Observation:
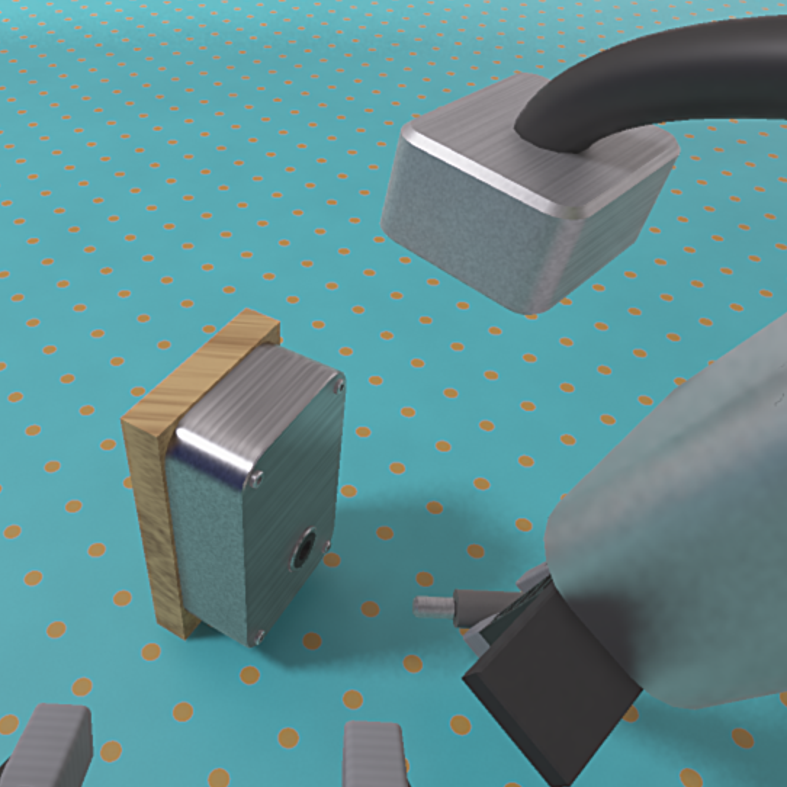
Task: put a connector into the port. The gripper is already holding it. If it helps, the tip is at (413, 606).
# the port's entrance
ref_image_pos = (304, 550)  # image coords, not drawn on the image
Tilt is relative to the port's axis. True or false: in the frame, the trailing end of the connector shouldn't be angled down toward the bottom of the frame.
False
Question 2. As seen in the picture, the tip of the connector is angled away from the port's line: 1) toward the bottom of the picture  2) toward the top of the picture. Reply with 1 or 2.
1
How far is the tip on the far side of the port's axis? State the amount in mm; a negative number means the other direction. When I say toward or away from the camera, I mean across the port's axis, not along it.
+0.6
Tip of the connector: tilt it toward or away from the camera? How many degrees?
Away, 18°
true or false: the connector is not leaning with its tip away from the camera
true
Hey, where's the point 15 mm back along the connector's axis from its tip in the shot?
(470, 609)
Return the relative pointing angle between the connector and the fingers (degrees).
73
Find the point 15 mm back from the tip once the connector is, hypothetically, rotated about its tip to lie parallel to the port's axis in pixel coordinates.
(466, 634)
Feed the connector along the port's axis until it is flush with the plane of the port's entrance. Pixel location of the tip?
(305, 549)
